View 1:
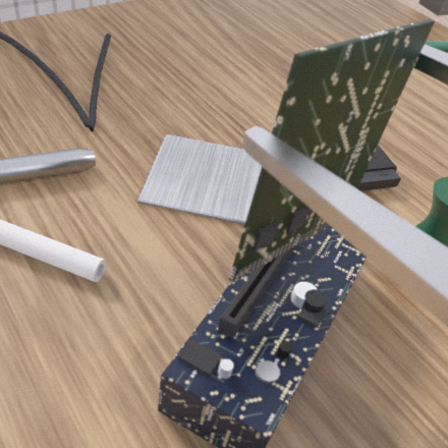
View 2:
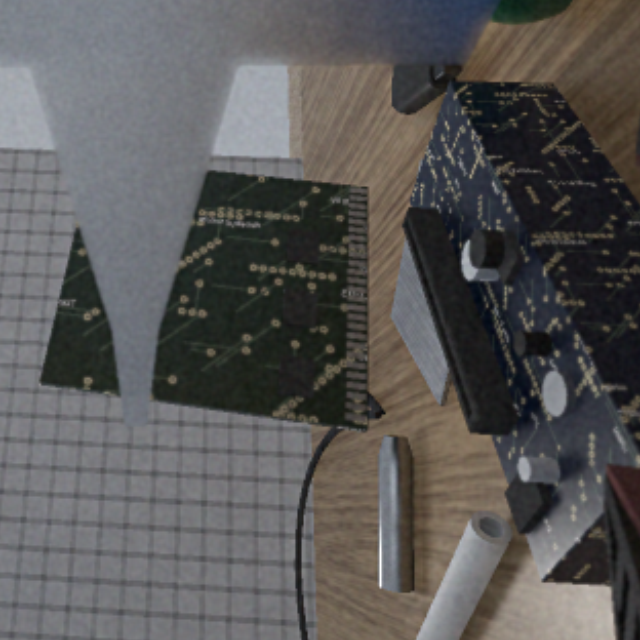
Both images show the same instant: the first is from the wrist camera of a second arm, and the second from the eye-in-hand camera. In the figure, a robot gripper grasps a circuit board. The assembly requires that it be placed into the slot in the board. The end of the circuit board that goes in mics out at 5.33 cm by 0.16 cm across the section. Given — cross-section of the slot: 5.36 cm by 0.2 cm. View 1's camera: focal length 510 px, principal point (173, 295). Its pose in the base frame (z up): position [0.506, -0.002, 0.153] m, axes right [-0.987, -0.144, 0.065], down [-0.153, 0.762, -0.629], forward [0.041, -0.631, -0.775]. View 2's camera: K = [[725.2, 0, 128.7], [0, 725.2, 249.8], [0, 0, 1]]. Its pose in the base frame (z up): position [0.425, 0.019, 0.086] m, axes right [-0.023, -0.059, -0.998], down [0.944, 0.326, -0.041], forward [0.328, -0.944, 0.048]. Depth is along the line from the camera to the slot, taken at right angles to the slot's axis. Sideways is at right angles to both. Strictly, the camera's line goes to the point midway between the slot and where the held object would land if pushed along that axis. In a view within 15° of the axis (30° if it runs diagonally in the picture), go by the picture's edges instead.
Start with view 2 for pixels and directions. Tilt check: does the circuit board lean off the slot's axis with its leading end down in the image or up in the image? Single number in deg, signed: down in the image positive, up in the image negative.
5
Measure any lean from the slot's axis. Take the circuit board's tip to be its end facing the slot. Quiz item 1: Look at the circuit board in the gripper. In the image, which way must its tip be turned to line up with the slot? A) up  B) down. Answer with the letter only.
A
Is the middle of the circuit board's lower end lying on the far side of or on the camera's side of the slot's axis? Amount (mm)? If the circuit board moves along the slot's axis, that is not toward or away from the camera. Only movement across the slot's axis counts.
Camera's side, 7.4 mm
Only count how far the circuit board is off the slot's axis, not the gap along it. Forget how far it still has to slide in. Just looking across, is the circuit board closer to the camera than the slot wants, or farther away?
closer
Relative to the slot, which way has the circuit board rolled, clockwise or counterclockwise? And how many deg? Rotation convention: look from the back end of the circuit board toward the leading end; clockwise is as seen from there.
Clockwise, 17°
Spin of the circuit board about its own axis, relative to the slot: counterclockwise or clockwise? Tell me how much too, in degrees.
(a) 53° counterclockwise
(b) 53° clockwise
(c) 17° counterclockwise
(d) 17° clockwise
d
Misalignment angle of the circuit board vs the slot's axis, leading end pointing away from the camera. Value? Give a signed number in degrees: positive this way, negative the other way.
-4
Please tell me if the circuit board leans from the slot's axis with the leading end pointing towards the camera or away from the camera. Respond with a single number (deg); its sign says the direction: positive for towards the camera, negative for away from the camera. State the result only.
4
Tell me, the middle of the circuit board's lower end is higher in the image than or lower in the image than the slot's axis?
Higher
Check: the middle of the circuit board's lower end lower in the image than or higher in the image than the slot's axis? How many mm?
Higher, 0.8 mm
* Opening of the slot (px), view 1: (268, 263)
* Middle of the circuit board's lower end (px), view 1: (291, 246)
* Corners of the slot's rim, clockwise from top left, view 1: (297, 218), (302, 221), (234, 317), (229, 314)
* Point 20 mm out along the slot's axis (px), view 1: (282, 219)
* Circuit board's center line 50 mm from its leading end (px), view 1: (355, 82)
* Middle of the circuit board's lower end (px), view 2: (367, 299)
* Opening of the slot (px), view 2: (433, 306)
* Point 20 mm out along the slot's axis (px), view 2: (335, 301)
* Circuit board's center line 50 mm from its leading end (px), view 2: (117, 267)
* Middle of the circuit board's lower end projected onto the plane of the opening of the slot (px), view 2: (448, 302)
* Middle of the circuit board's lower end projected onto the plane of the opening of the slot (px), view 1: (279, 280)
